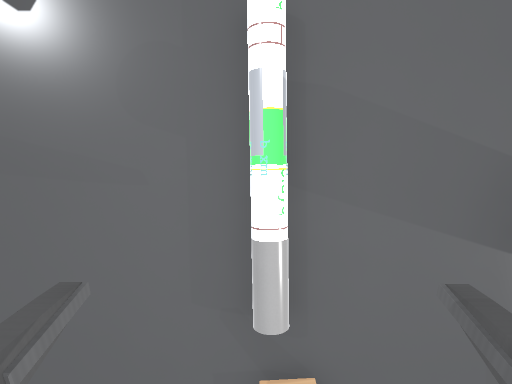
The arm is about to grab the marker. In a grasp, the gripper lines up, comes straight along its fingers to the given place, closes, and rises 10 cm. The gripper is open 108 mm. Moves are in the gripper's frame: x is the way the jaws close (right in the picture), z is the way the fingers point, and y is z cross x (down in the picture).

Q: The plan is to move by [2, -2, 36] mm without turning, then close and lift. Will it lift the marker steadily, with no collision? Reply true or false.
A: false

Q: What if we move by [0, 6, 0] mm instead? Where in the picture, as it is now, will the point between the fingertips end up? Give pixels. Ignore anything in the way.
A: [261, 302]

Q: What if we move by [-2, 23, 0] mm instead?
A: [256, 345]

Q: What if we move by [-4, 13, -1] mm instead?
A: [249, 322]

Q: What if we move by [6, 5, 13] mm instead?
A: [278, 277]

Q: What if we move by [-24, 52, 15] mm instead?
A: [202, 372]

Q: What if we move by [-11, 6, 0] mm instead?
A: [228, 303]
